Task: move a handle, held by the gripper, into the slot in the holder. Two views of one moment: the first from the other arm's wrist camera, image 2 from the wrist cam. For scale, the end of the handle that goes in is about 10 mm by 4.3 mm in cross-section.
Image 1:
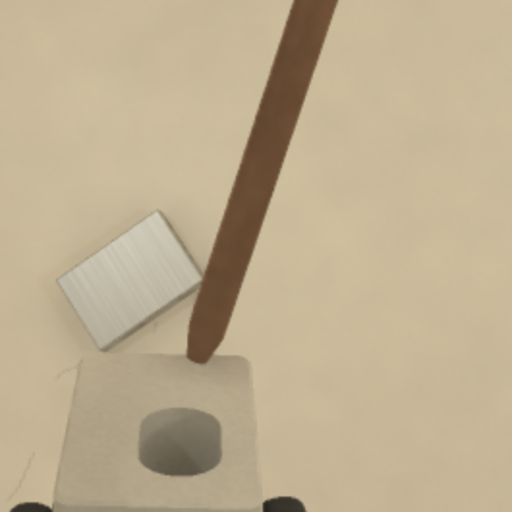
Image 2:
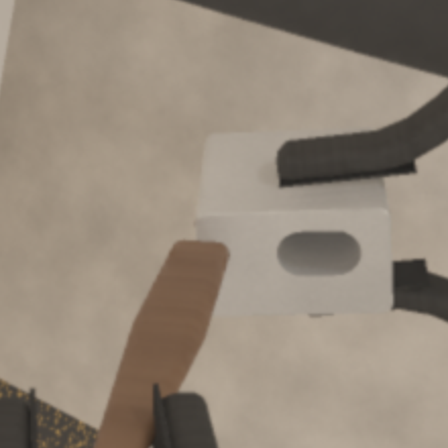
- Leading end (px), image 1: [198, 352]
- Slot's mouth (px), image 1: [180, 440]
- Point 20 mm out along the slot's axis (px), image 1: [181, 262]
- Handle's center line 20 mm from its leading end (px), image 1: [248, 200]
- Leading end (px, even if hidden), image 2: [202, 248]
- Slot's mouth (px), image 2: [318, 253]
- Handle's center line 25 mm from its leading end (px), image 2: [189, 280]
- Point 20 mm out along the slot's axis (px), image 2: [322, 312]
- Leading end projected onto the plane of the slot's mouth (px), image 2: [202, 247]
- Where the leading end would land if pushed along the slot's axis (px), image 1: [198, 357]
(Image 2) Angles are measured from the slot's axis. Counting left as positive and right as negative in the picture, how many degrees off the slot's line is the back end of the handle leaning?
2°
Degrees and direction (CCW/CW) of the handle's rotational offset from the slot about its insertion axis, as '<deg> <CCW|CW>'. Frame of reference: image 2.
5 CW
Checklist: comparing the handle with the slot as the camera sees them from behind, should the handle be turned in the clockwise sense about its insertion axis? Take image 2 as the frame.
No
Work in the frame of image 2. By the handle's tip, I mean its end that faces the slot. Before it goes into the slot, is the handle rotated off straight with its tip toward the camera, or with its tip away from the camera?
It's rotated with its tip away from the camera.
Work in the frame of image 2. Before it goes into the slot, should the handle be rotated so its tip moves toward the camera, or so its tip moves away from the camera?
It should be rotated so its tip moves toward the camera.
